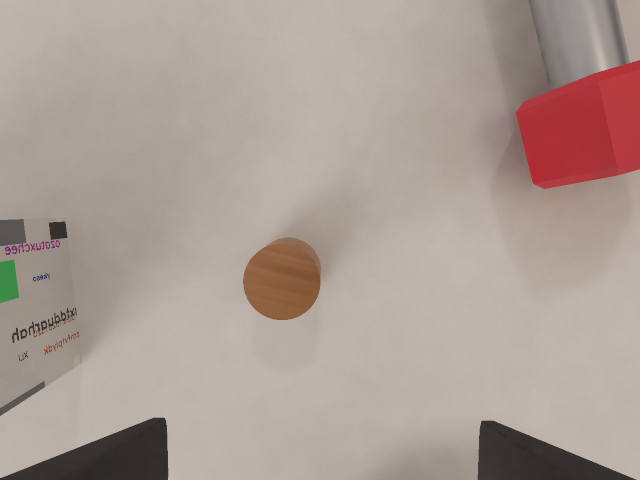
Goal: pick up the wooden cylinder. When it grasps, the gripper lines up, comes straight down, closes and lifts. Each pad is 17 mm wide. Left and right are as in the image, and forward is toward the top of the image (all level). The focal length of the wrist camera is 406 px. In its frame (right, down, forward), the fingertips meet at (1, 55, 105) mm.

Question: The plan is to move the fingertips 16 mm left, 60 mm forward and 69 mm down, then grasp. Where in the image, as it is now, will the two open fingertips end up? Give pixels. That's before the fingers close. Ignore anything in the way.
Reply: (188, 212) and (381, 213)

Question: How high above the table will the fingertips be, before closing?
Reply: 3 mm

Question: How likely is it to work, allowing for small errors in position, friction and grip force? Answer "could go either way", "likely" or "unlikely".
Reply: could go either way
